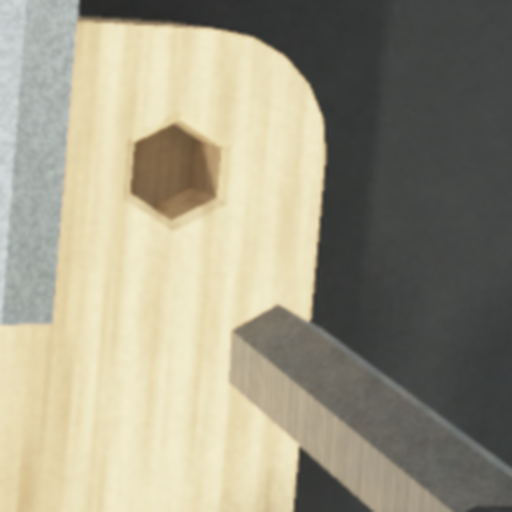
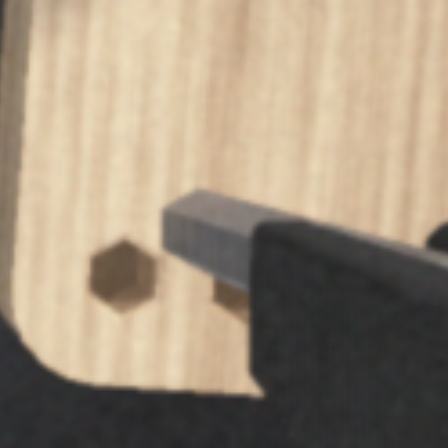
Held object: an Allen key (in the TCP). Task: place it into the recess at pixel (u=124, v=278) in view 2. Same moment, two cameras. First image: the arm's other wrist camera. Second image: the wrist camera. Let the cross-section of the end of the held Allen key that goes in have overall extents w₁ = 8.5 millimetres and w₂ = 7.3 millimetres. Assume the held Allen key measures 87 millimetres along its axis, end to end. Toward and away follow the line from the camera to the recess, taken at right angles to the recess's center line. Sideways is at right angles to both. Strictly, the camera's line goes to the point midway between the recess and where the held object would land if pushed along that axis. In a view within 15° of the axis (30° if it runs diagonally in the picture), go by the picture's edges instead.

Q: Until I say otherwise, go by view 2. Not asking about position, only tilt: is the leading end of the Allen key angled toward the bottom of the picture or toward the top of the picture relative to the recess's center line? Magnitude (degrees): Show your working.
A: Leading end at (196, 228)
20 mm back along its center line: (245, 245)
If it were straight, that would be at (252, 265)
The difference has a component of 19.8 px toward the top of the picture
At about 10.57 px/mm, that's 19.8 / 10.57 = 1.9 mm
Its tail end leans asin(1.9 / 20) = 5° that way, so its leading end points toward the bottom of the picture
=> down, 5°
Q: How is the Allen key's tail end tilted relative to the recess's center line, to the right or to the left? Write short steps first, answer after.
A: Leading end at (196, 228)
20 mm back along its center line: (245, 245)
If it were straight, that would be at (252, 265)
The difference has a component of 7.7 px to the left
At about 10.69 px/mm, that's 7.7 / 10.69 = 0.7 mm
Its tail end leans asin(0.7 / 20) = 2° that way, so its leading end points to the right
=> left
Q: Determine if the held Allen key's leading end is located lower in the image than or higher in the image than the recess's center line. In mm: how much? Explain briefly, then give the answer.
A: Leading end at (196, 228), recess at (124, 278)
Gap along the axis ≈ 31.7 mm
Pushed straight in, it lands at (125, 181)
Its miss has a component of 97.2 px toward the top of the picture
Scale that way ≈ 8.37 px/mm
Offset = 97.2 / 8.37 = 11.6 mm
=> higher, 11.6 mm
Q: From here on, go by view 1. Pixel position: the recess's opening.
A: (177, 170)
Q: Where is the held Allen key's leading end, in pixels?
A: (273, 354)
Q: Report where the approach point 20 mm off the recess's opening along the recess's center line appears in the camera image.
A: (236, 193)
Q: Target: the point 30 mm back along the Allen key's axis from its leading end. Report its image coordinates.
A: (409, 464)
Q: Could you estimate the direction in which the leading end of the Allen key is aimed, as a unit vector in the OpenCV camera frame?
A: [-0.06, -0.21, 0.98]
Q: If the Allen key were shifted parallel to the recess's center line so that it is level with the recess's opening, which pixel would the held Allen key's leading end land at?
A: (175, 298)
